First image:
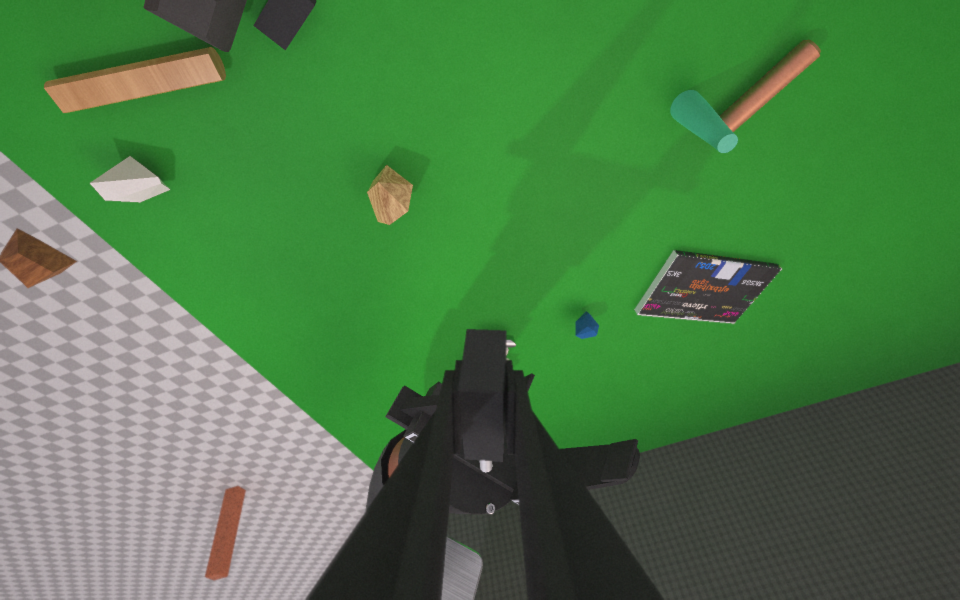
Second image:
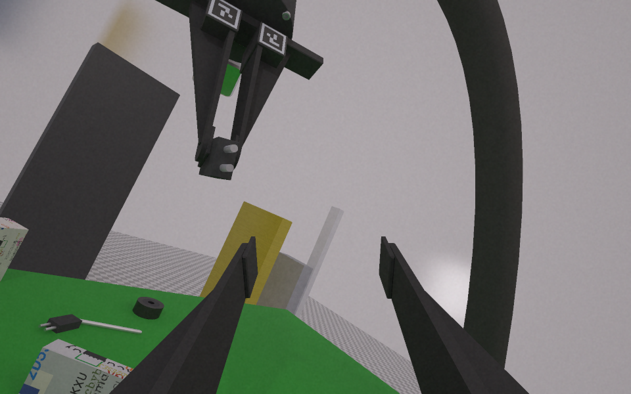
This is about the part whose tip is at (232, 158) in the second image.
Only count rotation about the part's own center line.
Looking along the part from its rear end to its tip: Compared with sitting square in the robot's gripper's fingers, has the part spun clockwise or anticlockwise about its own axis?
clockwise
